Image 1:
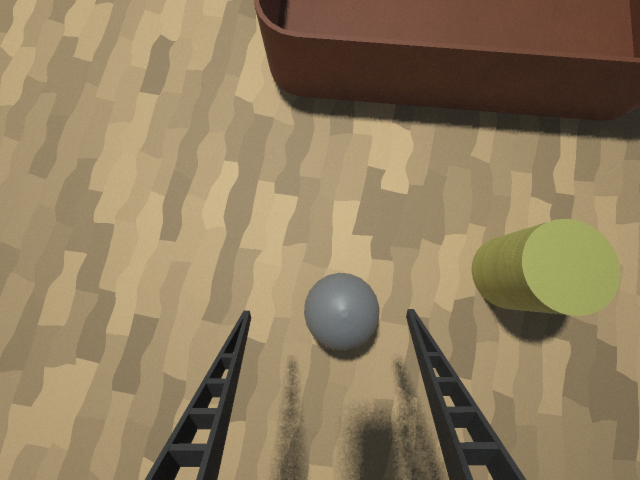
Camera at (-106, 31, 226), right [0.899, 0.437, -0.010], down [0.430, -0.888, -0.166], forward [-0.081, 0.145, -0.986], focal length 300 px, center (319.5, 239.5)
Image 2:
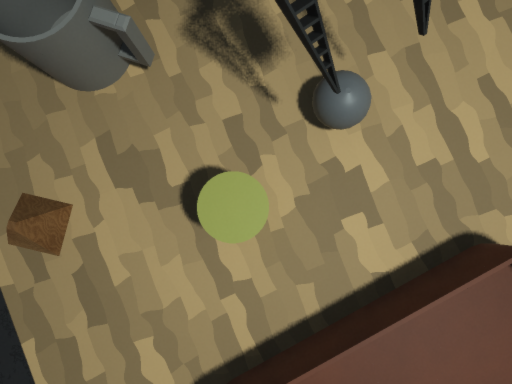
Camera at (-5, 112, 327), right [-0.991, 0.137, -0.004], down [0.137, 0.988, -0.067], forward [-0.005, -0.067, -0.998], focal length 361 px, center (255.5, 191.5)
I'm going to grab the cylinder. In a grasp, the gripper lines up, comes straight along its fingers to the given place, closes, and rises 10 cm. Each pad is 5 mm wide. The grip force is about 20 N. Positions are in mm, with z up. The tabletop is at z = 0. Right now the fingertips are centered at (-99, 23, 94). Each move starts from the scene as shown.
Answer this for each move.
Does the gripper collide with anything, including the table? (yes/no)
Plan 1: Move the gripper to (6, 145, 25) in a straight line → yes
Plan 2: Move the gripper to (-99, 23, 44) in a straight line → no
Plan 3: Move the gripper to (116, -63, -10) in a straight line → yes
